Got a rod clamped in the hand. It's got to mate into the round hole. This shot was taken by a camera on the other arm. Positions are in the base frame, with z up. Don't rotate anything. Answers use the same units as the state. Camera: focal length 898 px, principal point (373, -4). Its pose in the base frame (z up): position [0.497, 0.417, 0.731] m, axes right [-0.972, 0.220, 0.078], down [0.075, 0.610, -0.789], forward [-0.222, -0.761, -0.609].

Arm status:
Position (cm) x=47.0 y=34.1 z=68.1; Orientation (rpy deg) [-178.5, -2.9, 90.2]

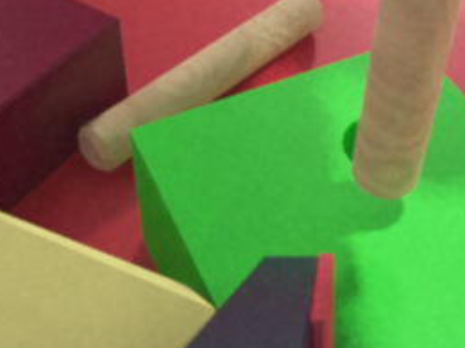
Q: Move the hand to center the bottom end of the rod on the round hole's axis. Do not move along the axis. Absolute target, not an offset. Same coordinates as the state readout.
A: x=46.7 y=33.0 z=68.1
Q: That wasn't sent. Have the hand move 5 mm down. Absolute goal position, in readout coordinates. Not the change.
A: x=47.0 y=34.1 z=67.6
